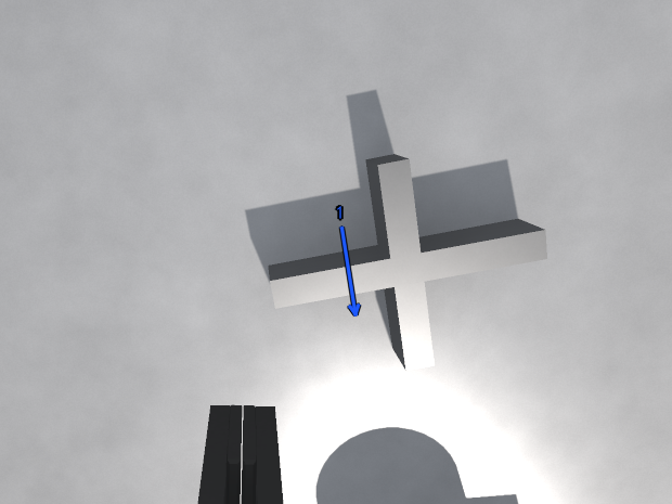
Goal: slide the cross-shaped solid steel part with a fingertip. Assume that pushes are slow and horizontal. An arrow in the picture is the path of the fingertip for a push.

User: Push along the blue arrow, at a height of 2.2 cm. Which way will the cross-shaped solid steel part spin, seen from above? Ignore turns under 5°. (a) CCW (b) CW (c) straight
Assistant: a
